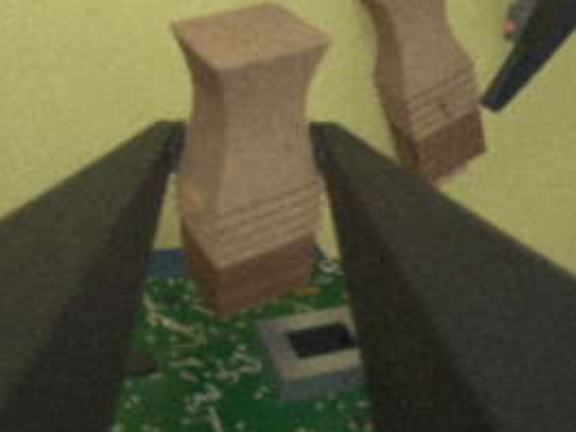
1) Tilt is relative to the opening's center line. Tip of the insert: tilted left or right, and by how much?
Right by 2°
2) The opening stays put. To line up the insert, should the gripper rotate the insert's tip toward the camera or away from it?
Rotate the tip 11° toward the camera.
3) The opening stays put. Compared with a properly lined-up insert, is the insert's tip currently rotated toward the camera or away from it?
The tip is rotated 11° away from the camera.
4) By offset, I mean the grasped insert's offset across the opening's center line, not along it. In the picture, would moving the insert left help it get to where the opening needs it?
No
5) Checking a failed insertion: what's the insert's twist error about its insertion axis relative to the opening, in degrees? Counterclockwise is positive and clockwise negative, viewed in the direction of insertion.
14°
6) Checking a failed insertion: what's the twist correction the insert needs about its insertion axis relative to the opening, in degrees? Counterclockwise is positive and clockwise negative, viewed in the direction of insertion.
-14°
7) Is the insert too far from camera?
Yes
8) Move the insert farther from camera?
No
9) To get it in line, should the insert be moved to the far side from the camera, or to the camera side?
To the camera side, 13 mm.
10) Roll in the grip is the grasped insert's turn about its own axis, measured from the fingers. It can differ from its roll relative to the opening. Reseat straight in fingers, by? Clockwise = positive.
+30°
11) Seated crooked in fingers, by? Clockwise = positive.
-30°
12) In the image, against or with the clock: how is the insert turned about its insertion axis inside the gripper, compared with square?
against the clock
